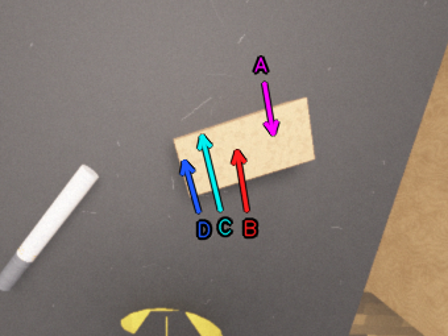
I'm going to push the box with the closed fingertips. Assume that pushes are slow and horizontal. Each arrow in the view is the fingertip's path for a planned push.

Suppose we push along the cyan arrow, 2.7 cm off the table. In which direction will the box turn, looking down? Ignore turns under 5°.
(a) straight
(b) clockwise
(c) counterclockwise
b
